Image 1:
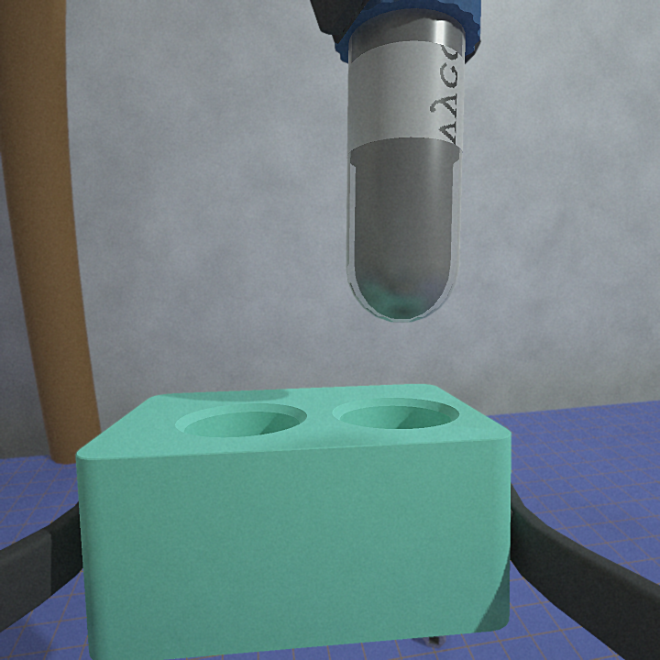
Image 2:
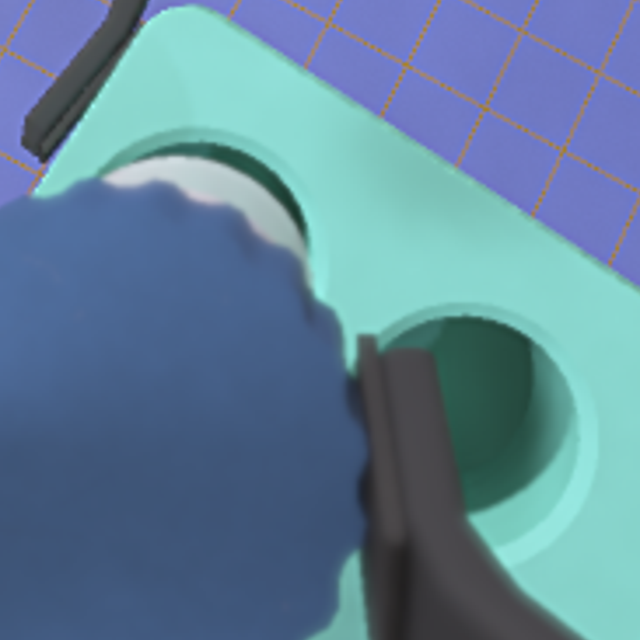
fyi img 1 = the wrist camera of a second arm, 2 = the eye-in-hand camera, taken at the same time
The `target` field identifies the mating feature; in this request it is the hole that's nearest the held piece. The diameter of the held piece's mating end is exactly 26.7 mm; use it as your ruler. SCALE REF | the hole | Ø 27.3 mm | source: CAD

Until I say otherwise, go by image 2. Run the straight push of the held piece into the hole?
Not yet. Swing the held piece's rear end 2 degrees to the right, pivoting on its leading end. Move the held piece 2 mm toward the bottom of the picture. Then guide it straight in.
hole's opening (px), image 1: [394, 411]
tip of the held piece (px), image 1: [400, 322]
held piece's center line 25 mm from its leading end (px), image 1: [402, 217]
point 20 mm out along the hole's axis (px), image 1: [393, 330]
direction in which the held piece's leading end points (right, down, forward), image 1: [-0.01, 1.00, 0.05]
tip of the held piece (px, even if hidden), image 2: [186, 274]
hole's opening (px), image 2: [195, 260]
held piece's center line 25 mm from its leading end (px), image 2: [165, 317]
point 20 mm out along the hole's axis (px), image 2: [191, 288]
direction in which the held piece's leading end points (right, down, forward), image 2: [0.03, 0.07, 1.00]
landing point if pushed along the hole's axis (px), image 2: [191, 244]
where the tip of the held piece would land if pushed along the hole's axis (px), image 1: [401, 412]
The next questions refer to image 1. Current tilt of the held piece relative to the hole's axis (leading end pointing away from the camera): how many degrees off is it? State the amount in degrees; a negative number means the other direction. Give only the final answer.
-2
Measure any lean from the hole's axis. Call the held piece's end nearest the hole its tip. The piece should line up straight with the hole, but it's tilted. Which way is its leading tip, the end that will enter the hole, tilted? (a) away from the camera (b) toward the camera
b
